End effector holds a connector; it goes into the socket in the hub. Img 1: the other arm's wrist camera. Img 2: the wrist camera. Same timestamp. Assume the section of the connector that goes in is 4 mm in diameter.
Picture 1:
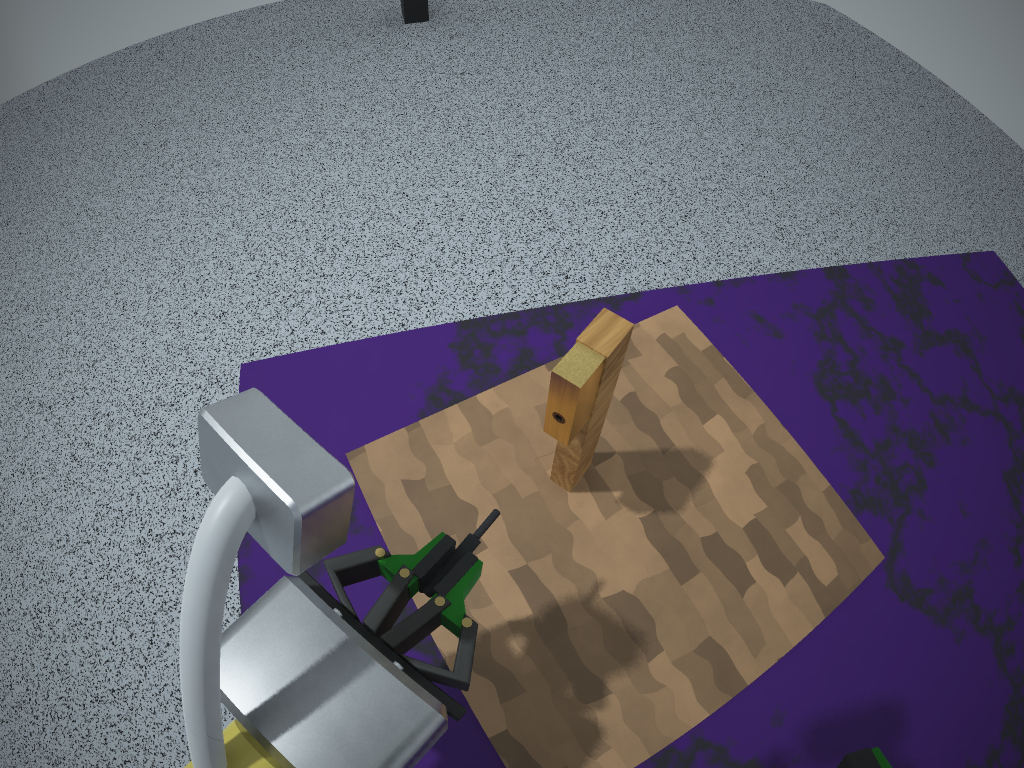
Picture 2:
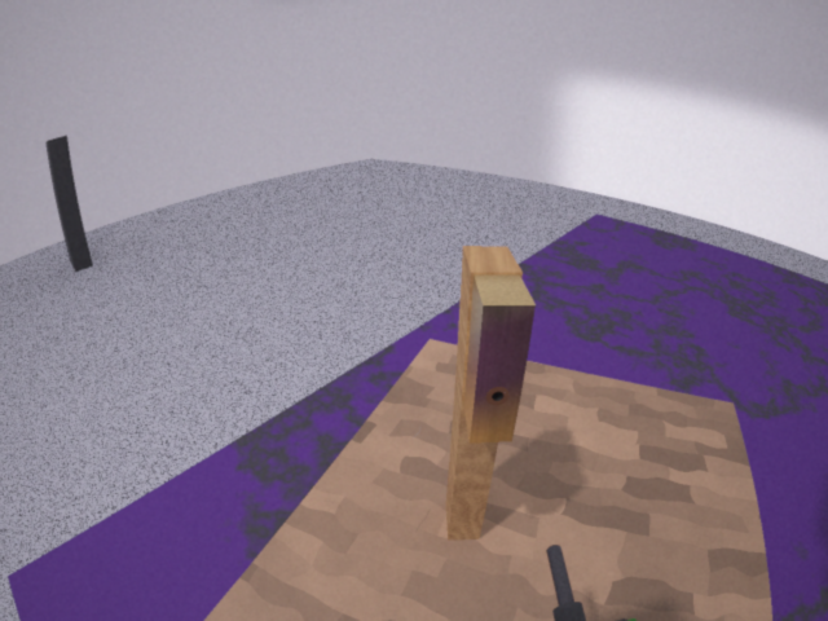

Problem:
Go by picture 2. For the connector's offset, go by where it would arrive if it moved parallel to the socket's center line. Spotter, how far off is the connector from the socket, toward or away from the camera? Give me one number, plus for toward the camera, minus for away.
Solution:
-3.8 mm
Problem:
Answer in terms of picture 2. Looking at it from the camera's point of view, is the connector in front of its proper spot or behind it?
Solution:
behind
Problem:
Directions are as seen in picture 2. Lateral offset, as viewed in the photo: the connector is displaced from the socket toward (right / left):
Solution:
Right
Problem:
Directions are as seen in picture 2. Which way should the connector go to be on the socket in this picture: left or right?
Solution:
left
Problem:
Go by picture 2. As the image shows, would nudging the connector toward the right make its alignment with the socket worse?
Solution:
Yes
